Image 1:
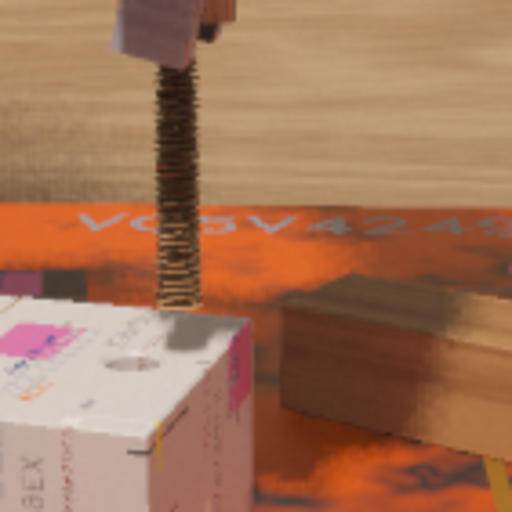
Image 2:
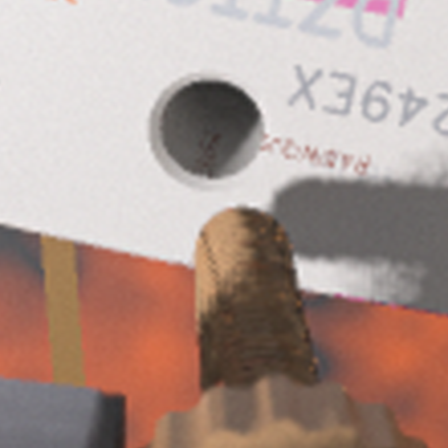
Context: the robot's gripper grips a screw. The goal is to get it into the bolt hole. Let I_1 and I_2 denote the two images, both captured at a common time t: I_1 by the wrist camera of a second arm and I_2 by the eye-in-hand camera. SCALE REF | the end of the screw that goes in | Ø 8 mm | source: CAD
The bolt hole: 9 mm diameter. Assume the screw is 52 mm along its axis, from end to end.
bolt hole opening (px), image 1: (133, 360)
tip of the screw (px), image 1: (179, 306)
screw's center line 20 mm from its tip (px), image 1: (177, 187)
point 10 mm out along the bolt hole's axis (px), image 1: (132, 303)
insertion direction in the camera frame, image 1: [0.02, 0.96, 0.27]
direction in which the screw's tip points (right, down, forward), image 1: [0.02, 0.99, 0.17]
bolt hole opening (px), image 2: (211, 132)
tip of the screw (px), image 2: (242, 249)
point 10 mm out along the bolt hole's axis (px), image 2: (200, 168)
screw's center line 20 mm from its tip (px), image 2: (254, 345)
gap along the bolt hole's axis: 8.6 mm
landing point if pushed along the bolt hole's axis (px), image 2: (248, 214)
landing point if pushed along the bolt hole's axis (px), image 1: (179, 355)
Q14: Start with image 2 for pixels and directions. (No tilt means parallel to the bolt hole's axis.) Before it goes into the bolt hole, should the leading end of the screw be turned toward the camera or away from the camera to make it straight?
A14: toward
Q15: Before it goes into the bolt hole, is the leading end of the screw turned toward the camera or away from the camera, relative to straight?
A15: away
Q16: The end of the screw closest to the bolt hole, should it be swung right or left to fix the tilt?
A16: It should be swung right.
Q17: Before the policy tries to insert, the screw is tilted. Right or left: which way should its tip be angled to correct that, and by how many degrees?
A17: Right, 6 degrees
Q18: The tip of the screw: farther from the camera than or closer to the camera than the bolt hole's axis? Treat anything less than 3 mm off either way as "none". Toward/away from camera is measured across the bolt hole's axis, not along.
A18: farther
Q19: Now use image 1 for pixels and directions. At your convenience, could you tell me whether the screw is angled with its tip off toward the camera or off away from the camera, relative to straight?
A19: Toward
